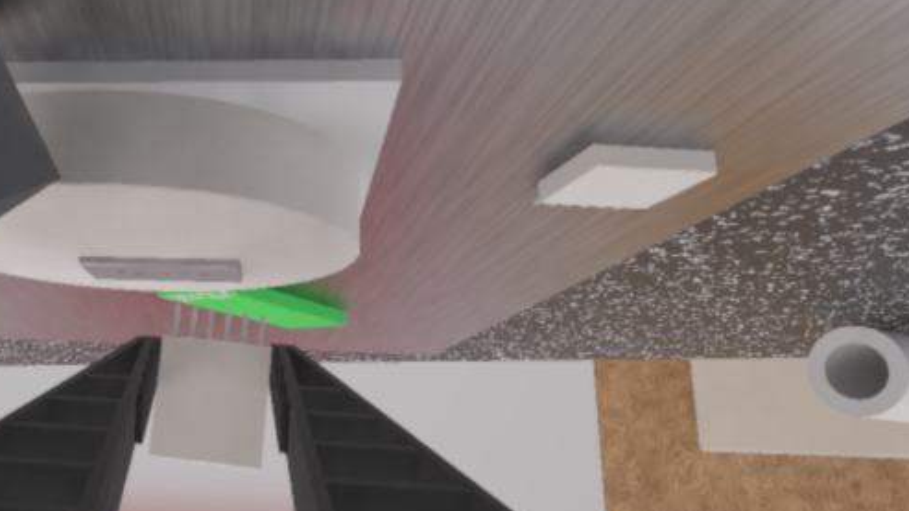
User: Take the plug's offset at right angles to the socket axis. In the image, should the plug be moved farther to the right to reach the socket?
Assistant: No
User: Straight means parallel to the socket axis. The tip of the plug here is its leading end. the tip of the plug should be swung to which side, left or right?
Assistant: left
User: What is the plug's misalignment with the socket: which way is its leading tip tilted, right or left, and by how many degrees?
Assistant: Right, 4 degrees
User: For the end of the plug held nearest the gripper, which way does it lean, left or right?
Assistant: left
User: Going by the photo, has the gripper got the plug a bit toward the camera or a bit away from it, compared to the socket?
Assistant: A bit toward the camera, 3.7 mm.
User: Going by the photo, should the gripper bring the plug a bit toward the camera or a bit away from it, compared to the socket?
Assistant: A bit away from the camera, 3.7 mm.
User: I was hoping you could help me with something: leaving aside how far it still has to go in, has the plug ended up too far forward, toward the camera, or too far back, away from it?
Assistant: forward
